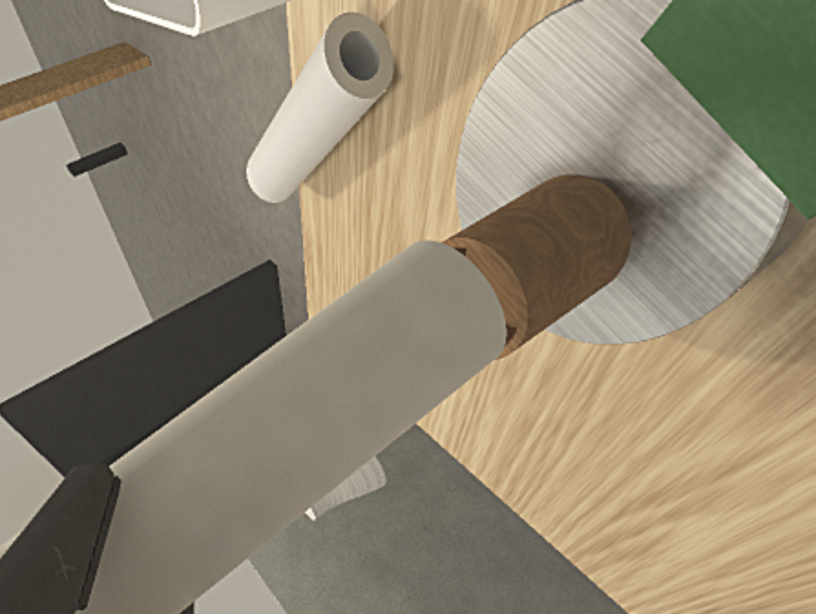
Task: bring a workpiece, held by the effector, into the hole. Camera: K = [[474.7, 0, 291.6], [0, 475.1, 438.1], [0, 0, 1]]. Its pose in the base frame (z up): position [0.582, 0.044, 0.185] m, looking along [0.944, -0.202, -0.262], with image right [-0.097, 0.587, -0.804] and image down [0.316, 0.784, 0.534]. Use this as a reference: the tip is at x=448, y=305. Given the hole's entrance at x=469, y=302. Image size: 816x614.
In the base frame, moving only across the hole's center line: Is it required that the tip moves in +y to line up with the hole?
no

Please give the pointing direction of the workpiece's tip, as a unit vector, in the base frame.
[-0.14, -0.04, -0.99]

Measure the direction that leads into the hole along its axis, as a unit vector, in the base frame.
[0.00, 0.00, -1.00]

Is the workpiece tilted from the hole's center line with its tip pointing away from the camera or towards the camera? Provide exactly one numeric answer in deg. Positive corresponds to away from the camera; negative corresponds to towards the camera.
-7

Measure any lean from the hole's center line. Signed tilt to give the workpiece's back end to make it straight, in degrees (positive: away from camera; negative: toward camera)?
-7°

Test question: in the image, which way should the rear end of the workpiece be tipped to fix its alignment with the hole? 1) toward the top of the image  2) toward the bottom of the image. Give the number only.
1

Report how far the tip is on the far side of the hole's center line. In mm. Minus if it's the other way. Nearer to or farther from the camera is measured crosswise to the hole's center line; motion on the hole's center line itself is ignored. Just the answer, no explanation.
-31.3

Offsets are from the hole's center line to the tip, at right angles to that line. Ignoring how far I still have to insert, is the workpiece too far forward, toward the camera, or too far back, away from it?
It's too far forward.

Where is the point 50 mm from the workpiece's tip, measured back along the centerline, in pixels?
x=289, y=428

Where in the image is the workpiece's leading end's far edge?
x=419, y=324

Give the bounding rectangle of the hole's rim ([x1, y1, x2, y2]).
[428, 247, 518, 352]

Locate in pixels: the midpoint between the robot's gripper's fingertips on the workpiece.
x=144, y=528

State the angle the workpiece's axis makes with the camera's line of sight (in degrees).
59°

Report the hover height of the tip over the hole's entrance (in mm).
32.4 mm

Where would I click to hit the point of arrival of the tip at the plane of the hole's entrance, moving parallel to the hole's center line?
x=536, y=249
